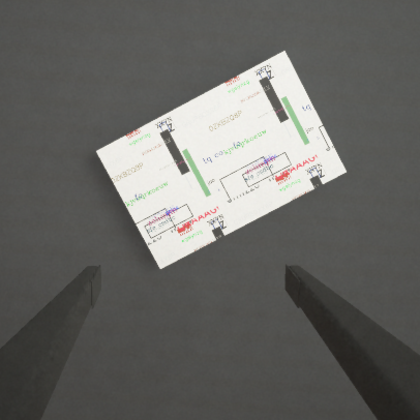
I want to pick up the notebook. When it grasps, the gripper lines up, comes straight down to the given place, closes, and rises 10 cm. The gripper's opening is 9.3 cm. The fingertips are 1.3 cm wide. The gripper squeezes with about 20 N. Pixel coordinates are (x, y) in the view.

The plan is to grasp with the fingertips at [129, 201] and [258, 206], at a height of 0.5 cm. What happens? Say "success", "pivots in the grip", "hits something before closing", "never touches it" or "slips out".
hits something before closing
